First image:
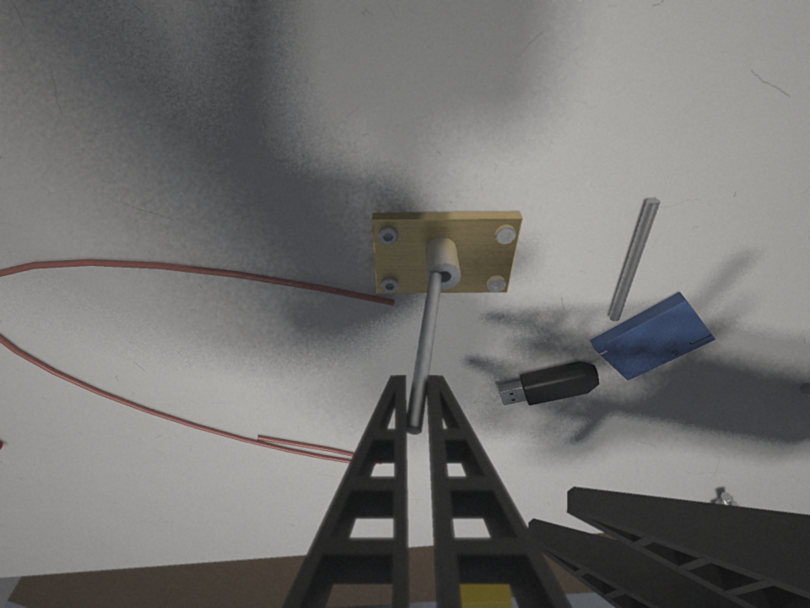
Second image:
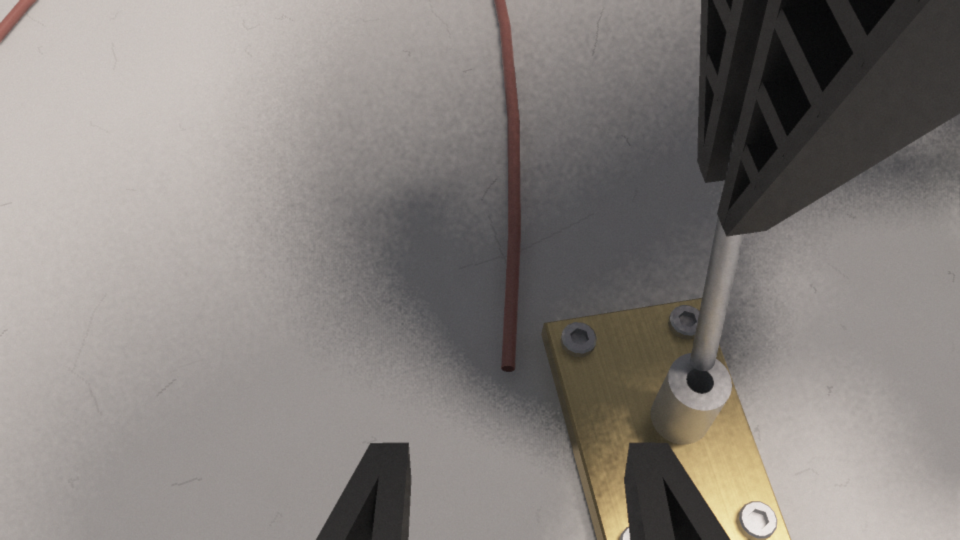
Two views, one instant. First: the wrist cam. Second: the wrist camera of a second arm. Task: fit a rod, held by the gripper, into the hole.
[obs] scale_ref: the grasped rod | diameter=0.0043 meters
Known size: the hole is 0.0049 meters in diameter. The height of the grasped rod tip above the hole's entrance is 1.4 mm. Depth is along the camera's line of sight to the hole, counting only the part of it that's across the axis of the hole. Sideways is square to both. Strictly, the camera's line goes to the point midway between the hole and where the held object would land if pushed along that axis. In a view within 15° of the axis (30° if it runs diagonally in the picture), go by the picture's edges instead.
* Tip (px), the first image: (435, 276)
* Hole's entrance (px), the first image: (443, 276)
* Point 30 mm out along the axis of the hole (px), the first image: (452, 341)
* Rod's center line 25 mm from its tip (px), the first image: (427, 334)
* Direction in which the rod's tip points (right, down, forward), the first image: [0.16, -0.71, 0.68]
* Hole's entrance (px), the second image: (700, 381)
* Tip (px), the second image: (702, 362)
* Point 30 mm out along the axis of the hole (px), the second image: (747, 295)
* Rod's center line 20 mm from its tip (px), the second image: (717, 291)
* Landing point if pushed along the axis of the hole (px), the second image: (700, 365)
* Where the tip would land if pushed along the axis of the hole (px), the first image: (435, 274)
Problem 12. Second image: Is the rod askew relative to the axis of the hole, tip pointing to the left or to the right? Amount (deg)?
9 degrees right
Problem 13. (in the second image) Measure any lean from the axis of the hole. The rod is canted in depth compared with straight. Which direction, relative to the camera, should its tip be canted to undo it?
Away from the camera
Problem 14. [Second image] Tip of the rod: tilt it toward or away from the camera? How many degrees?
Away, 4°
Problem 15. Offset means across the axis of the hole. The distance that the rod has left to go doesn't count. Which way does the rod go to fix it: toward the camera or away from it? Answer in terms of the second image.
Toward the camera, 2.8 mm.
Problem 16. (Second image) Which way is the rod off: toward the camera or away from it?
Away from the camera, 2.8 mm.
